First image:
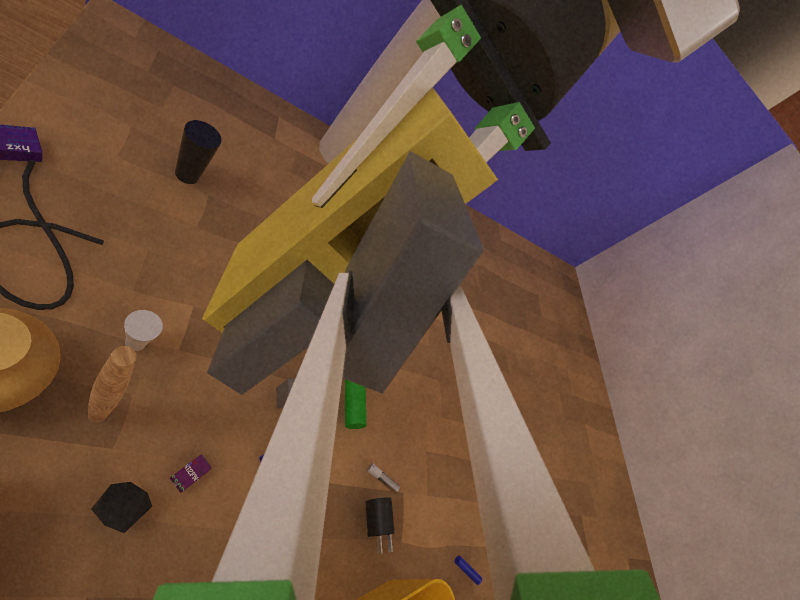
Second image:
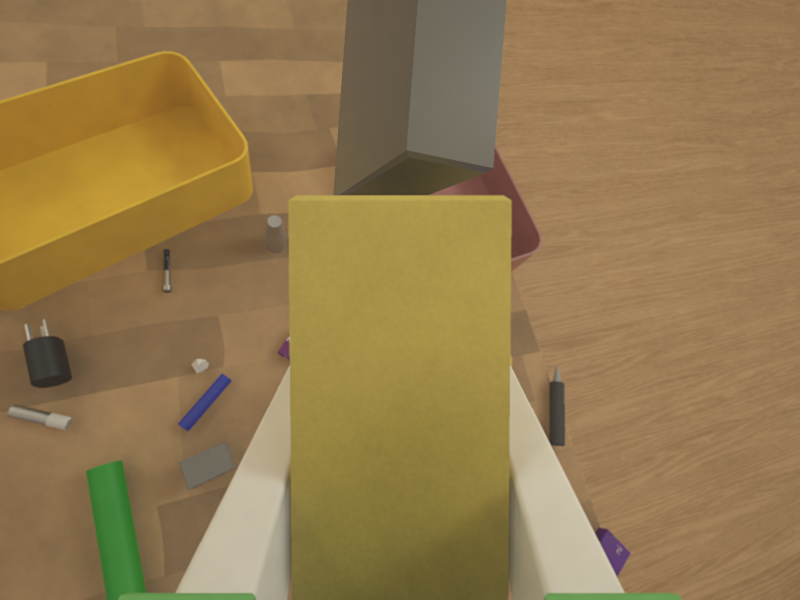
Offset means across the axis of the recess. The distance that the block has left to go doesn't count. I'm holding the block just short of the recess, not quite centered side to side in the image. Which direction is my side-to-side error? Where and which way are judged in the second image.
Rightward.

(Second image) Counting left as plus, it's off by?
-1.4 mm

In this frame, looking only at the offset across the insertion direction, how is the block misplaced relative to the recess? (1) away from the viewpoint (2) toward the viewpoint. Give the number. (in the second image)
2

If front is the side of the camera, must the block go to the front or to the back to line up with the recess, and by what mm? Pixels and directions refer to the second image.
To the back, 2.3 mm.

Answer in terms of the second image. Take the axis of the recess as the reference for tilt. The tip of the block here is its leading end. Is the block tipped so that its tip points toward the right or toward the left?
Its tip points toward the left.

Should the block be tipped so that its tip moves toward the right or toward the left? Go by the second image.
Its tip should move toward the right.
